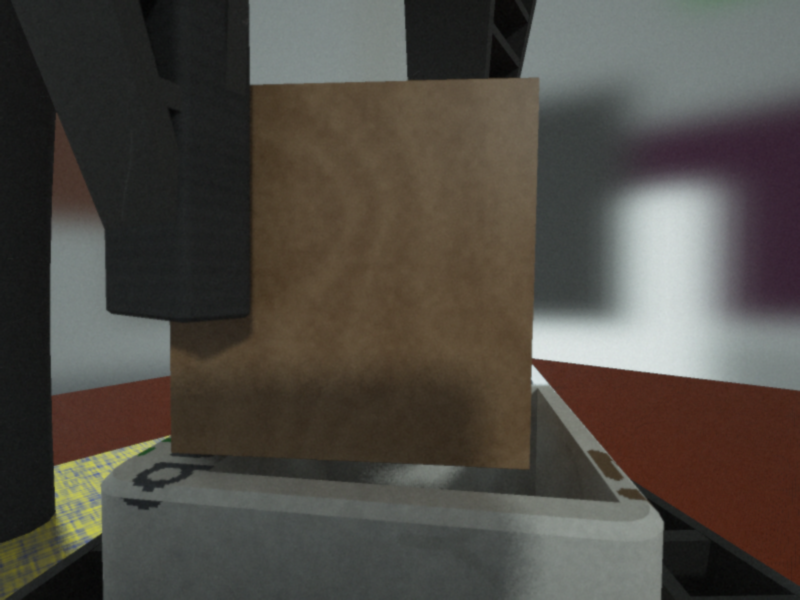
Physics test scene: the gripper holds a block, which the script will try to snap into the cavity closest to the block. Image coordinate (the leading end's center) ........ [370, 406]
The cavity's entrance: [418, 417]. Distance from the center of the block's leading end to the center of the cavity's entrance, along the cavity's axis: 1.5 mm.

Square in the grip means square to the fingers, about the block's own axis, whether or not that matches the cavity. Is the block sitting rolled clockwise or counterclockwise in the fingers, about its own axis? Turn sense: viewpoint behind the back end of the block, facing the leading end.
Counterclockwise
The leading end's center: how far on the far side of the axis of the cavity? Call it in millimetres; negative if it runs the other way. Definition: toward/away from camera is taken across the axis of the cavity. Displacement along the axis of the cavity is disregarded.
2
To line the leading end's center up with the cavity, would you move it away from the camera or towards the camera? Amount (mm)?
Towards, 2 mm
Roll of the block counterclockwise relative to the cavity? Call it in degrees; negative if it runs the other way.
3
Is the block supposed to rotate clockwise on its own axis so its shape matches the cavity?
Yes
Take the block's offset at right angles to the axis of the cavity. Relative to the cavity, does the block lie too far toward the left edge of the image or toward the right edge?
It lies too far toward the left edge.
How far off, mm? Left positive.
9 mm
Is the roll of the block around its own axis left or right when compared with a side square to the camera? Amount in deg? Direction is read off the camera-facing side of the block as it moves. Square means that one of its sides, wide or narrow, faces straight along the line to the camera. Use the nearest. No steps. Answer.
Left, 8°
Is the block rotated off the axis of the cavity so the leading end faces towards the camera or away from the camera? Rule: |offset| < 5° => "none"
none
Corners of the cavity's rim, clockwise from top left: [207, 471], [326, 379], [537, 387], [620, 502]
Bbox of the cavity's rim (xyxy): [207, 379, 620, 502]
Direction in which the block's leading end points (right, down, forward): [-0.01, 1.00, 0.04]
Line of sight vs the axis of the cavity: 71°
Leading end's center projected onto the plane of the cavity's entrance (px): [370, 414]
